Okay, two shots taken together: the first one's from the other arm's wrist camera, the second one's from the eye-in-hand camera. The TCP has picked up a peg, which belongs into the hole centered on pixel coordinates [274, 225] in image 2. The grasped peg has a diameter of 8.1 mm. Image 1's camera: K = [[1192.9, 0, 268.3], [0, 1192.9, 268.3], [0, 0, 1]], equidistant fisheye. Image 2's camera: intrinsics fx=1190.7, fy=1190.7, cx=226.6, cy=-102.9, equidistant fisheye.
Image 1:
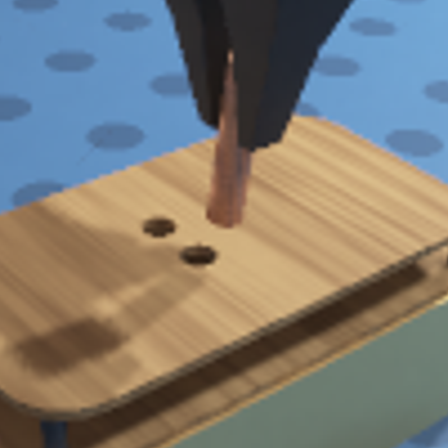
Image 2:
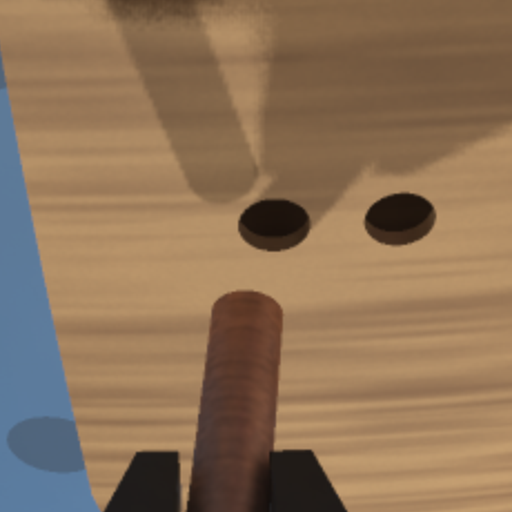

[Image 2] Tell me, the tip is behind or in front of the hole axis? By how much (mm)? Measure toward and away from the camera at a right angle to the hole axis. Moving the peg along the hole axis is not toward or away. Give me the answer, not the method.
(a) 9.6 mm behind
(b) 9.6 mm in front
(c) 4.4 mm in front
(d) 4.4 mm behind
d
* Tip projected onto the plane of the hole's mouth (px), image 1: (223, 255)
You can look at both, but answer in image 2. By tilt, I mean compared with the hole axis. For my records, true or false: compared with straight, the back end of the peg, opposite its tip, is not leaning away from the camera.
False
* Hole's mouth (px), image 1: (198, 255)
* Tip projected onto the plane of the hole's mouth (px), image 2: (247, 252)
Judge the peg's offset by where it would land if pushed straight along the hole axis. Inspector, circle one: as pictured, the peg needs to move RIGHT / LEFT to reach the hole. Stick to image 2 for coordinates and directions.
Right
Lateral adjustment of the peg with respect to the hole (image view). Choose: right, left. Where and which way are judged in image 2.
Right
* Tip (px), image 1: (224, 217)
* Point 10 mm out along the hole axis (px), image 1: (199, 217)
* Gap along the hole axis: 10.1 mm
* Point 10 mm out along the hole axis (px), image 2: (276, 286)
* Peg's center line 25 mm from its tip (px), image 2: (229, 499)
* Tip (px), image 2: (247, 313)
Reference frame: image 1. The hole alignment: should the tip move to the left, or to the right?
Left
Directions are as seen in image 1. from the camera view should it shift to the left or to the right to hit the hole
to the left
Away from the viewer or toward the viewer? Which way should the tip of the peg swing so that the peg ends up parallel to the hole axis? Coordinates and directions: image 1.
Toward
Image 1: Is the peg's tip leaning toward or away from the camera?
It's leaning away from the camera.
